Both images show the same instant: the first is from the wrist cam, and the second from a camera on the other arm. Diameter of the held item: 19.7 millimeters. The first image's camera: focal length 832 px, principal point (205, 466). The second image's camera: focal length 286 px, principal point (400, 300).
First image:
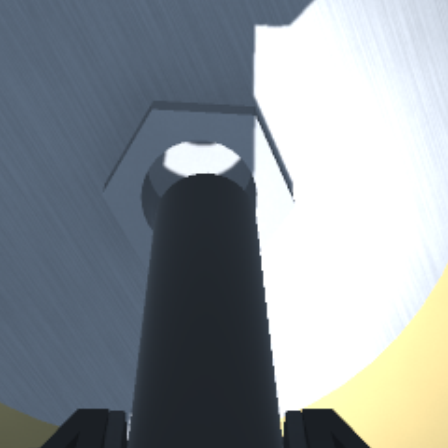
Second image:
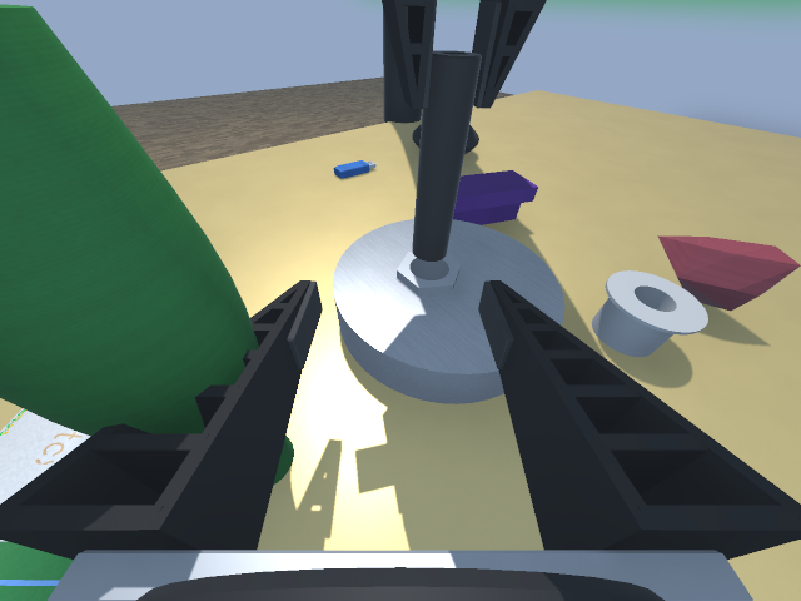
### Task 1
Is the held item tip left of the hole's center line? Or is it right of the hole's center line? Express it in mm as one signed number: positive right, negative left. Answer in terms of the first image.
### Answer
1
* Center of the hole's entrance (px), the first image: (199, 199)
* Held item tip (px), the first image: (205, 224)
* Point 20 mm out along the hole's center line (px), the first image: (198, 241)
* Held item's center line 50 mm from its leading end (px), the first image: (205, 363)
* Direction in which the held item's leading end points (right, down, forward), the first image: [0.00, -0.63, 0.78]
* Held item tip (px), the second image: (429, 251)
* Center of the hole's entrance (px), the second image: (429, 267)
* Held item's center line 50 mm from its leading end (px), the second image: (441, 157)
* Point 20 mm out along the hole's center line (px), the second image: (433, 238)
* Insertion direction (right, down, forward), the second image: [-0.03, 0.70, 0.71]
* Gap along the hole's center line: 12 mm
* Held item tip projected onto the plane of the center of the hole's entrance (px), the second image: (427, 267)
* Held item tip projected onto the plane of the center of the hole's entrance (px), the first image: (205, 200)

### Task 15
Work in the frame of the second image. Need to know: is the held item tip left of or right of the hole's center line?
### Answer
Left

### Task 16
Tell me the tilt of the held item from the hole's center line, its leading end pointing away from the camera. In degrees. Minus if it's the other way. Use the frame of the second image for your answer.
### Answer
0
